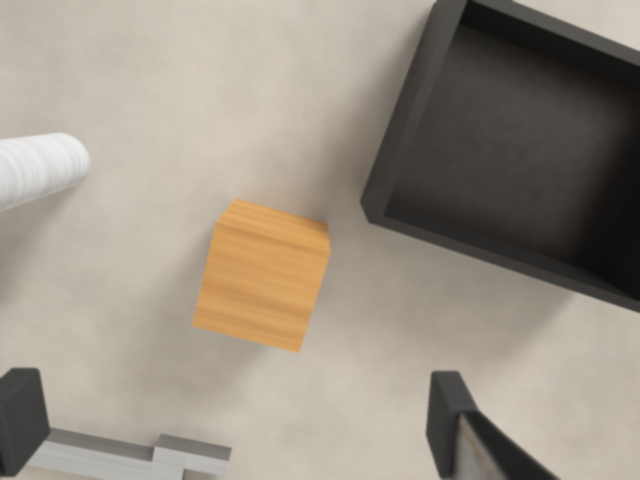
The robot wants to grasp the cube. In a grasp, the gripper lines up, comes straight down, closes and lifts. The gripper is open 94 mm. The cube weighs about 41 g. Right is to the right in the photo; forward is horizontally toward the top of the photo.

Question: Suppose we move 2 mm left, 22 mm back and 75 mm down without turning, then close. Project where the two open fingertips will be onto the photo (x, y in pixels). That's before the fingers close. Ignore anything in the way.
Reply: [151, 335] and [379, 337]

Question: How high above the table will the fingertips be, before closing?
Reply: 22 mm

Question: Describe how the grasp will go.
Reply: It slips out as the fingers close.

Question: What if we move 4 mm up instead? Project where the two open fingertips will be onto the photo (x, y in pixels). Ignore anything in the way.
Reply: [38, 410] and [430, 412]

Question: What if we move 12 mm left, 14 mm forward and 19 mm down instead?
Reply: [34, 314] and [373, 317]
